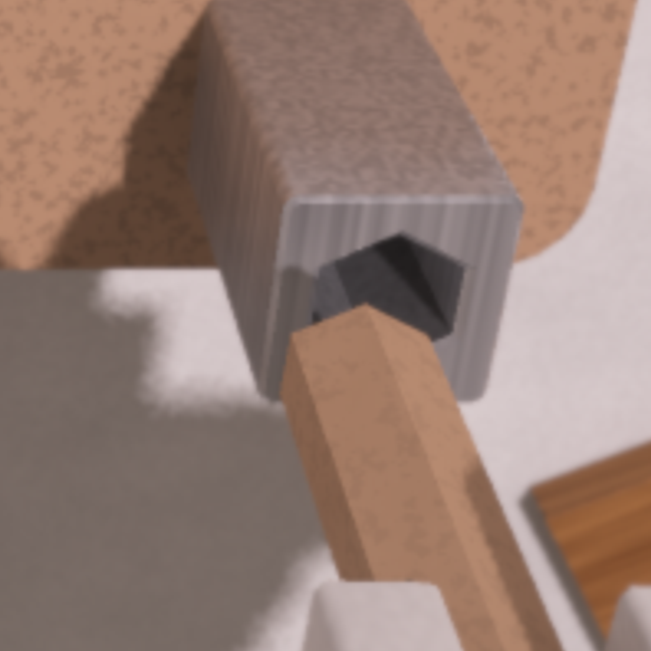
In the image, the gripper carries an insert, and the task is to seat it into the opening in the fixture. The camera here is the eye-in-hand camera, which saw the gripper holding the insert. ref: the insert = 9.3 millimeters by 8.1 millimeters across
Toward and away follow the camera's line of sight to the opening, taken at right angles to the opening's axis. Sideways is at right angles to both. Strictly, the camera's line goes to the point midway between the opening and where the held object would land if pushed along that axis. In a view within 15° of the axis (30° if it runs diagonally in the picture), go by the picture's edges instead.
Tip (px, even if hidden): [350, 358]
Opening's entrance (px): [389, 306]
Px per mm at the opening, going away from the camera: 12.3
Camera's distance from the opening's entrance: 13.3 cm
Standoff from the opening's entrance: 8.2 mm
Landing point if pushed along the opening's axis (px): [317, 274]
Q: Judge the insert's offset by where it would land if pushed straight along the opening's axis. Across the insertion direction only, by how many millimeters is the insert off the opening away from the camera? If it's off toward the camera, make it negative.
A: -4.3 mm
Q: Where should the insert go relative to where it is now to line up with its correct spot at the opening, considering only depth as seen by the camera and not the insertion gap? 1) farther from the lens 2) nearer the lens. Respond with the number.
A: 1
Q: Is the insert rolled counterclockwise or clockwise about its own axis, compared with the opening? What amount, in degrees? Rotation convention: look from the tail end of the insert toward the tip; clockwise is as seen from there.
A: Clockwise, 1 deg
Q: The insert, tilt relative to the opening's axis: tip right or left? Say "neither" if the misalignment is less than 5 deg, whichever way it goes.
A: neither
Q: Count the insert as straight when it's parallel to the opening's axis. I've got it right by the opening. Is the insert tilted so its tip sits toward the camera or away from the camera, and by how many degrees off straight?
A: Tip toward the camera, 2°
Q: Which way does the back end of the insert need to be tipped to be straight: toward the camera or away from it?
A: The back end needs to be tipped toward the camera.
